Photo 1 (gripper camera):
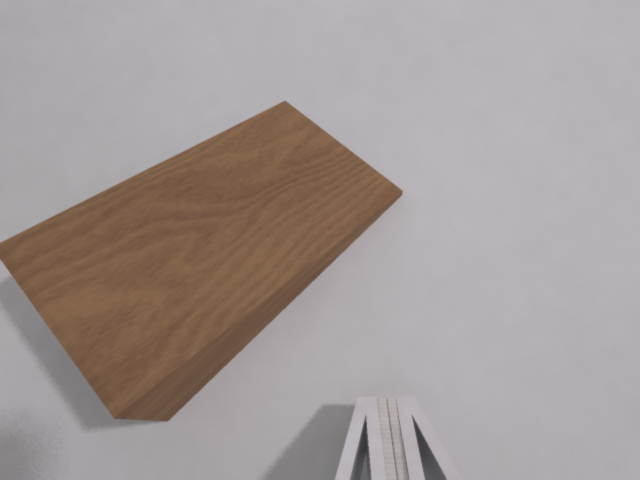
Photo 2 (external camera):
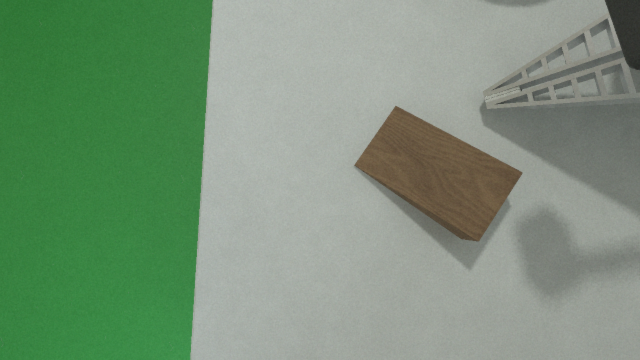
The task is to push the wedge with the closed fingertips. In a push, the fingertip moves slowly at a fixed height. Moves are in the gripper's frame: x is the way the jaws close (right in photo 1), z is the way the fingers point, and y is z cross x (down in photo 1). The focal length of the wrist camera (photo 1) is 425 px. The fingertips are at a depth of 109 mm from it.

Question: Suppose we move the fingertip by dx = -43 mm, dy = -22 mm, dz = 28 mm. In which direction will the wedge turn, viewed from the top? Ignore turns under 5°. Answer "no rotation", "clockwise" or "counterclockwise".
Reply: no rotation
